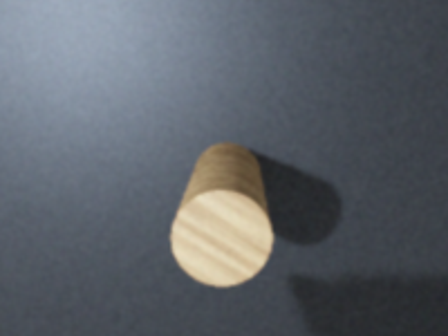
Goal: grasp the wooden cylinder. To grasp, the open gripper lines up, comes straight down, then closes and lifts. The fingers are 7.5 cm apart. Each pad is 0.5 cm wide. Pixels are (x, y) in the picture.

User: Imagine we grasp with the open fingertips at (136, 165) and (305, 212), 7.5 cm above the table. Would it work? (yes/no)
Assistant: yes
